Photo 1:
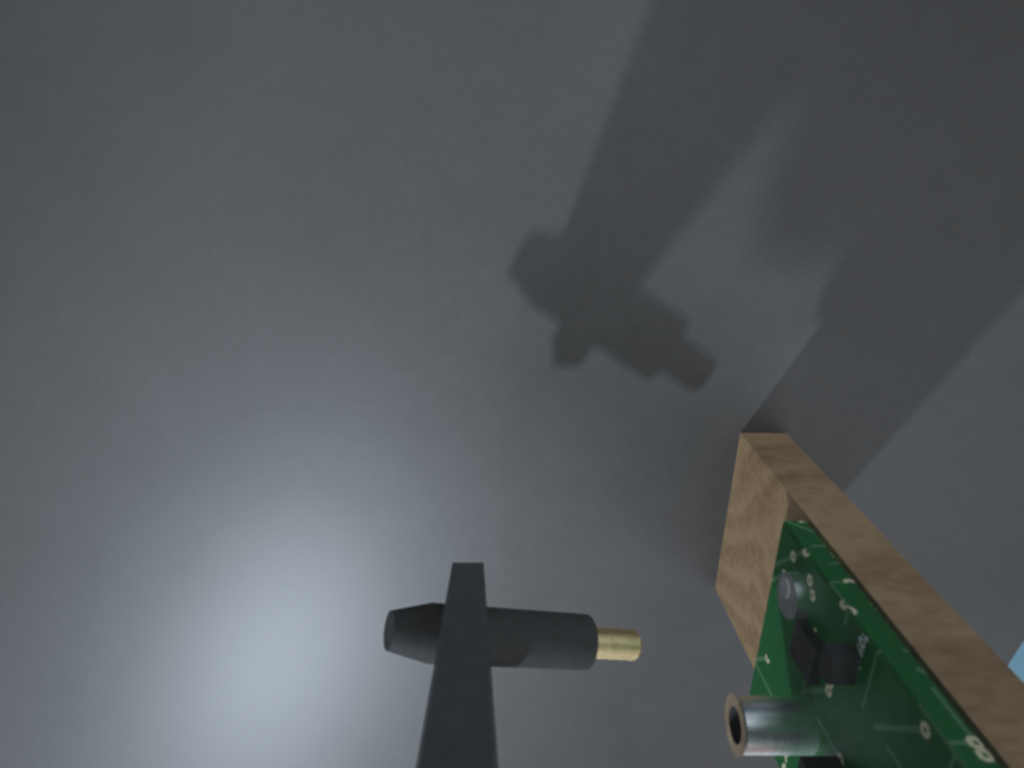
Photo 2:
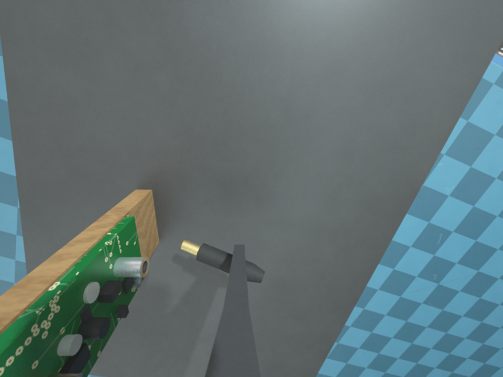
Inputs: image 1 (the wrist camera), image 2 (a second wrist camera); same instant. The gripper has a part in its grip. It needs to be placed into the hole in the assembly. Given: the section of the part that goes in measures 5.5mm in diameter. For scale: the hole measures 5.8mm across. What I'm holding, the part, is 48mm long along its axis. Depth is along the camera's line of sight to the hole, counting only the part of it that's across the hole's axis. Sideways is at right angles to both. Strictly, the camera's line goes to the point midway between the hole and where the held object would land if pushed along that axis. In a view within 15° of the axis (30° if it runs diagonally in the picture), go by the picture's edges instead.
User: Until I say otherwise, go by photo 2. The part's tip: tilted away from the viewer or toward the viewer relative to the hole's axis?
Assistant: away
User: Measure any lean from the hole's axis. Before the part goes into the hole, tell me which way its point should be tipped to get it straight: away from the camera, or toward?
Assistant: Toward
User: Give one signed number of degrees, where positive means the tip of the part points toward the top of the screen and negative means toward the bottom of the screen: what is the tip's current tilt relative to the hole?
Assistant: 21
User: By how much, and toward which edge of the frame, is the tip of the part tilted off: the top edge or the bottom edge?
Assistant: 21° toward the top edge
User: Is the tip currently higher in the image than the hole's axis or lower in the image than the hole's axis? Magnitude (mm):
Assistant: higher, 11 mm
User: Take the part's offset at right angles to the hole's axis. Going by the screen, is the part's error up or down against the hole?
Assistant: The error is up on the screen.
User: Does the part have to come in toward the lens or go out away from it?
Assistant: in
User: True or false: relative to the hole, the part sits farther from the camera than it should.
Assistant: True
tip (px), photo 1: [636, 644]
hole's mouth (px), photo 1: [735, 725]
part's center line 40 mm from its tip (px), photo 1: [433, 633]
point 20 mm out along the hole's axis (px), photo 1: [614, 725]
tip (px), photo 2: [182, 244]
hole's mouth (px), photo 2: [144, 267]
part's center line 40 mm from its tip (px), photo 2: [249, 271]
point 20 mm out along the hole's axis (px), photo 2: [187, 267]
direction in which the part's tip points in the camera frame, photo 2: [-0.93, -0.35, 0.09]
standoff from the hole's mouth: 13 mm
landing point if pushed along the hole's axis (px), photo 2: [159, 243]
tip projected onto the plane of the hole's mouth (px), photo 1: [702, 645]
